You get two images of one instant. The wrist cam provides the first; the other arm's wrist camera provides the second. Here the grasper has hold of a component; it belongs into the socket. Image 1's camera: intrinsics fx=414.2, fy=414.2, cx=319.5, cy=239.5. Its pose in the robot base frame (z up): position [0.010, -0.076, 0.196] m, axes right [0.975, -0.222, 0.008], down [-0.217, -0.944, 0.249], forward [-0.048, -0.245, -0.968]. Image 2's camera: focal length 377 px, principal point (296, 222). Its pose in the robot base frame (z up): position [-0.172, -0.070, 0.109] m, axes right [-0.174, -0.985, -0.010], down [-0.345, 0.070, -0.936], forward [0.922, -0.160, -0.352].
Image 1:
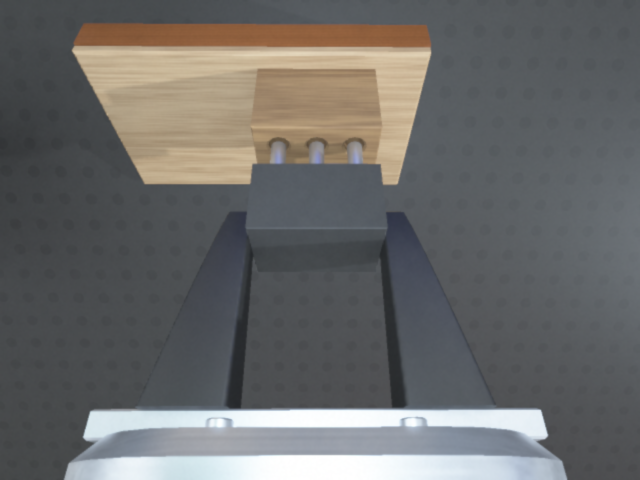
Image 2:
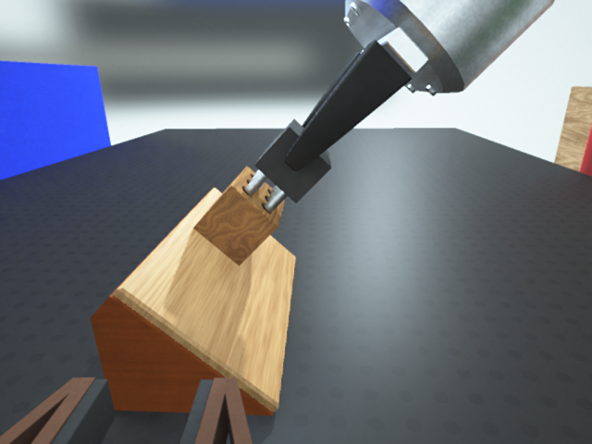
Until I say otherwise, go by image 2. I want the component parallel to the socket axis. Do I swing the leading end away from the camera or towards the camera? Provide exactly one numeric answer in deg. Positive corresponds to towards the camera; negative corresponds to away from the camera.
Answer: 0

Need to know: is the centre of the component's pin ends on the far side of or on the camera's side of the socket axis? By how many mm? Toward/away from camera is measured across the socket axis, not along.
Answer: 0.0 mm
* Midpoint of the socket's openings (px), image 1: (316, 159)
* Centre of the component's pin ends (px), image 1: (316, 159)
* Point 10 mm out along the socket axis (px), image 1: (316, 182)
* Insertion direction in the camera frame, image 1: [0.00, -0.85, 0.53]
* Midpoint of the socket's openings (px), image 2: (261, 193)
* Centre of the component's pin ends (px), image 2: (261, 193)
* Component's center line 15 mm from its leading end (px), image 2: (282, 171)
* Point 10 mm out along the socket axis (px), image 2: (275, 179)
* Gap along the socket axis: 0.2 mm
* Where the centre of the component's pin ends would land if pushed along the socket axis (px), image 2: (261, 193)
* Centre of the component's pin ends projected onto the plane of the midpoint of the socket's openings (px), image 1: (316, 159)

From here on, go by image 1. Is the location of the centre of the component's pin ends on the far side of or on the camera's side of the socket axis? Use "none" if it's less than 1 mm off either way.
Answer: none
